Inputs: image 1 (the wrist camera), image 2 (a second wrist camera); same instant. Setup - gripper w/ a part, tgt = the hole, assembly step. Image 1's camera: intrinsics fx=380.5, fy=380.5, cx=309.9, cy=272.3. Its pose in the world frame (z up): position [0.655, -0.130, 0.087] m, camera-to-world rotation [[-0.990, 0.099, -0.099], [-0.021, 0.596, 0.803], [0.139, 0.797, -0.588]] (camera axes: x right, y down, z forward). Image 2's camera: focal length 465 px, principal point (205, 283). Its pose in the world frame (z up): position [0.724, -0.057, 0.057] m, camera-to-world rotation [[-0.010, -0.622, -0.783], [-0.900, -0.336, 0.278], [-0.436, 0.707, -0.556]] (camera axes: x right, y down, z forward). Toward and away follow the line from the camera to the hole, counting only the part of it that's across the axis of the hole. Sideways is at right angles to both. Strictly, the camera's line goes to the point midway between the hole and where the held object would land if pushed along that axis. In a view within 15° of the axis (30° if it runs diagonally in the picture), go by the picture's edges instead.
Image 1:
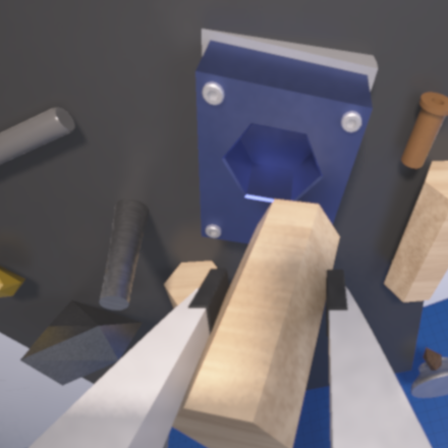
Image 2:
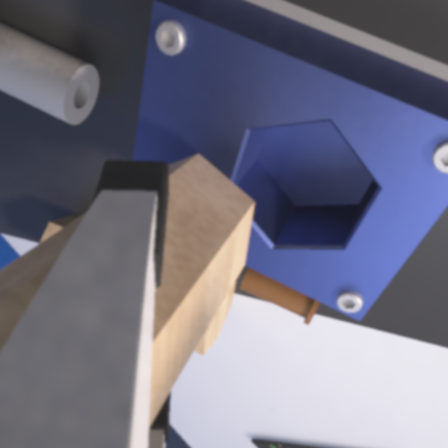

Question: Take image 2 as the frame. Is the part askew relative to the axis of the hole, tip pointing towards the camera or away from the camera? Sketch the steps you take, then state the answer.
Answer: Tip at (192, 220)
10 mm back along its center line: (177, 237)
If it were straight, that would be at (174, 242)
The difference has a component of 5.7 px towards the camera
At about 3.08 px/mm, that's 5.7 / 3.08 = 1.9 mm
Its back end leans asin(1.9 / 10) = 11° that way, so its tip points away from the camera
Final answer: away
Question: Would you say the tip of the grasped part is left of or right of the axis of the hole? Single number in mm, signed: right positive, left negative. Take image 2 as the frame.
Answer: -16.8
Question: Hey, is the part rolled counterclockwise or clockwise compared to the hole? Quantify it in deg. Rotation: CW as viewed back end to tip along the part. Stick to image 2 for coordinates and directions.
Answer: counterclockwise, 12 deg
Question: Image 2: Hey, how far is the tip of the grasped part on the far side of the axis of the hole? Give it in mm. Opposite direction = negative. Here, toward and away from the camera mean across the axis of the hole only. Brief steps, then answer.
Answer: Image 2: tip at (192, 220), hole at (297, 191)
Image 1: tip at (297, 231), hole at (273, 168)
Let g be the gap along the axis, d the offset away from image 2's camera, and s the offset to the right in image 2
s ≈ -16.8 mm
In image 2 it looks 18.2 mm out along the axis: 0.52 g + 0.84 d + 0.12 s = 18.2
In image 1 it looks 13.1 mm across the axis (right is positive): 0.97 d + 0.23 s = 13.1
Solving: g = 10.6 mm, d = 17.5 mm
Final answer: +17.5
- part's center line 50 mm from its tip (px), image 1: (262, 335)
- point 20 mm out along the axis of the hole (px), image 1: (268, 204)
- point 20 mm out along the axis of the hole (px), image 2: (272, 236)
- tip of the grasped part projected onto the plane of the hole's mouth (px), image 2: (209, 200)
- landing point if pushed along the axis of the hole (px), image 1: (298, 213)
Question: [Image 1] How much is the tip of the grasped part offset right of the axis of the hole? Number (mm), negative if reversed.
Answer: +11.8
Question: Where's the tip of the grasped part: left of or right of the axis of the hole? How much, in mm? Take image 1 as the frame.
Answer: right, 11.8 mm
